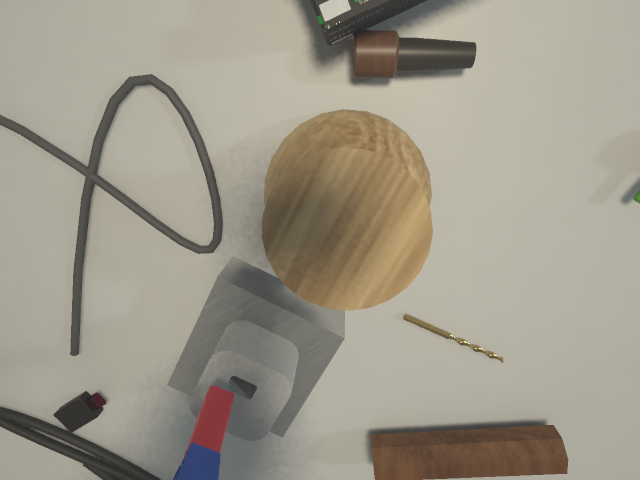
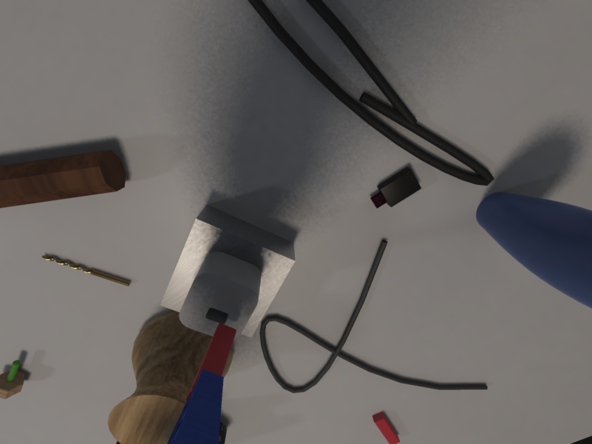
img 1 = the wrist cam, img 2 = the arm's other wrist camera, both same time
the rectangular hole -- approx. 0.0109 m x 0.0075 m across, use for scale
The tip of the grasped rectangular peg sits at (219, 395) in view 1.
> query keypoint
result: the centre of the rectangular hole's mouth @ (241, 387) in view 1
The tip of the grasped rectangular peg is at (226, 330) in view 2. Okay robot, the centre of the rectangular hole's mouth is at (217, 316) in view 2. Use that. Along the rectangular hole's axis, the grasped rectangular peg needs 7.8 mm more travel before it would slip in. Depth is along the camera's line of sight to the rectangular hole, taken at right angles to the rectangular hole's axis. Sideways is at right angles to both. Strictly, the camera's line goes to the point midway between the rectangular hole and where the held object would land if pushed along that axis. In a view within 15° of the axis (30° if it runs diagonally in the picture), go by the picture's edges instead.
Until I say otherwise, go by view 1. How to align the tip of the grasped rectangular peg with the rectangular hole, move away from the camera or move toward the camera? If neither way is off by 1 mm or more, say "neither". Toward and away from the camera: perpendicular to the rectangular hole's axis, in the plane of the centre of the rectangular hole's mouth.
neither
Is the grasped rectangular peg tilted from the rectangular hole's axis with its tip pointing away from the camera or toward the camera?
away
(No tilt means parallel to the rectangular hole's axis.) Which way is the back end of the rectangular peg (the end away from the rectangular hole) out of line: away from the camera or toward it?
Toward it
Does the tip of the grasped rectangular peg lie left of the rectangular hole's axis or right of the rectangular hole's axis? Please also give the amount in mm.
left, 6 mm
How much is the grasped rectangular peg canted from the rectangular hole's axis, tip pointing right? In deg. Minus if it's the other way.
-5
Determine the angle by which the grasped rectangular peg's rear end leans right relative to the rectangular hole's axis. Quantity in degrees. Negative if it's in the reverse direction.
5
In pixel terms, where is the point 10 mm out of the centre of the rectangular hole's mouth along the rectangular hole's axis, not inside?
(234, 406)
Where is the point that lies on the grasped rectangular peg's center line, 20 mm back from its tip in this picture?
(206, 438)
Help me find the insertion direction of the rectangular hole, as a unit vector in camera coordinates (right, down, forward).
[0.07, -0.32, 0.94]
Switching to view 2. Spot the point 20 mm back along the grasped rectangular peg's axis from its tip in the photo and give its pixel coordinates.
(213, 363)
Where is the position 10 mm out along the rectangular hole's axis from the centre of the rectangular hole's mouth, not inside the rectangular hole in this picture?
(212, 329)
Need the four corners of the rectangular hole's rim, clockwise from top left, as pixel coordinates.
(209, 307), (229, 314), (224, 324), (204, 317)
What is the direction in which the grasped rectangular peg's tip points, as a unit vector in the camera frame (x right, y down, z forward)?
[0.05, -0.38, 0.92]
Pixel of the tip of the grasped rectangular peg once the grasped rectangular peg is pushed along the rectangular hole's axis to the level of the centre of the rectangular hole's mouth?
(228, 319)
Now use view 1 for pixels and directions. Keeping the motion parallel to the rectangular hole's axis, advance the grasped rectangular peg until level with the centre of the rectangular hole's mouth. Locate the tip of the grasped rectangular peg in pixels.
(226, 381)
